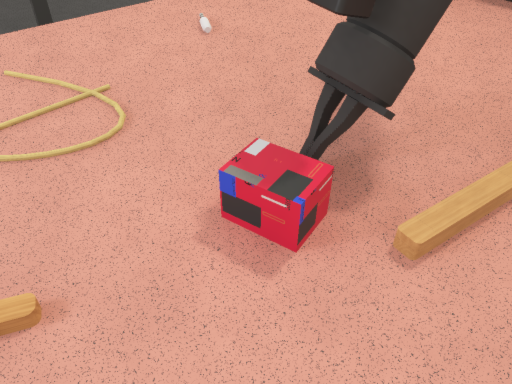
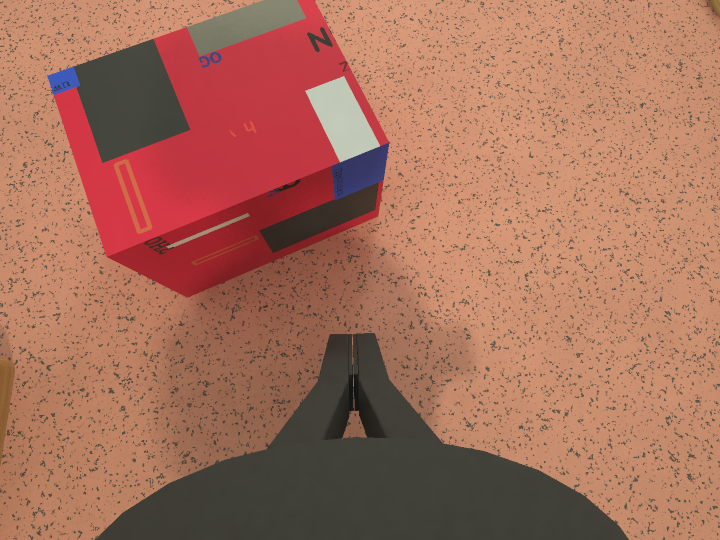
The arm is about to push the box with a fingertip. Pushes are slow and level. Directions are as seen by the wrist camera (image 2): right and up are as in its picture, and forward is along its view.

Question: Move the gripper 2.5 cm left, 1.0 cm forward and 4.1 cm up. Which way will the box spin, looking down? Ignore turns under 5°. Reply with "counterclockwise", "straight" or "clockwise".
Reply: straight

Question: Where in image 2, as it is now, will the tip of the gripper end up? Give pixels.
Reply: (273, 213)

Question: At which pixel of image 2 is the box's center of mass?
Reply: (240, 158)

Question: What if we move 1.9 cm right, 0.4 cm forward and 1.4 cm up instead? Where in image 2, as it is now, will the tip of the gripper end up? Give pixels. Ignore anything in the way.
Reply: (417, 300)
